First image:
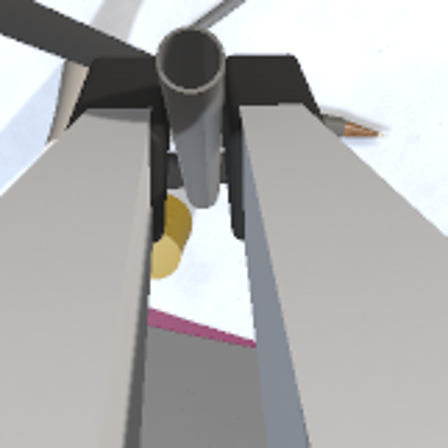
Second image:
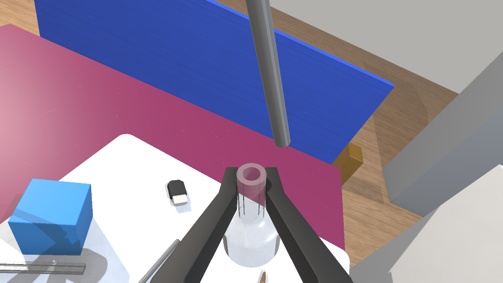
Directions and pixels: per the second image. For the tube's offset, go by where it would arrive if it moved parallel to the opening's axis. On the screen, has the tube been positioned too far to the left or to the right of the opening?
It has been positioned too far to the right.
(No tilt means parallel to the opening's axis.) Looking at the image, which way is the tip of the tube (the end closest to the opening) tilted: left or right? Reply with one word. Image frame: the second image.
right
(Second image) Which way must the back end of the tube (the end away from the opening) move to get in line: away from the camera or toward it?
Away from the camera
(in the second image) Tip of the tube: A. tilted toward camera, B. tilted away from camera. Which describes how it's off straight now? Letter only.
B
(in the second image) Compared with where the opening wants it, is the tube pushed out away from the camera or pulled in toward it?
Pushed out
